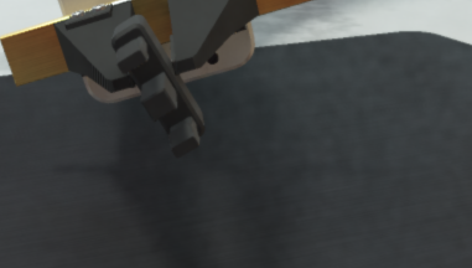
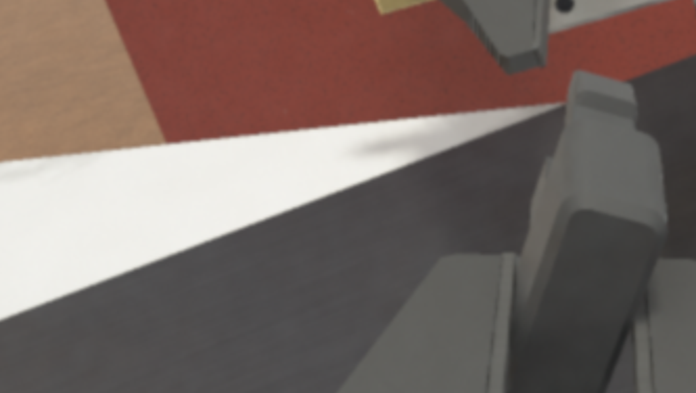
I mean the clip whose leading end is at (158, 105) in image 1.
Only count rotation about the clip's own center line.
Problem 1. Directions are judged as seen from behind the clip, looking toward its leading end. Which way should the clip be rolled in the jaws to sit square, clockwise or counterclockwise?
Counterclockwise
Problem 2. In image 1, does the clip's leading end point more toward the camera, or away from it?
Toward
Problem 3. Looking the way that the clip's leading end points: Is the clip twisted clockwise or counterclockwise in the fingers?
Clockwise
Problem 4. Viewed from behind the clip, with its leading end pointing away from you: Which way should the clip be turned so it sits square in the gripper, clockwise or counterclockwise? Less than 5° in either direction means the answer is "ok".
Counterclockwise
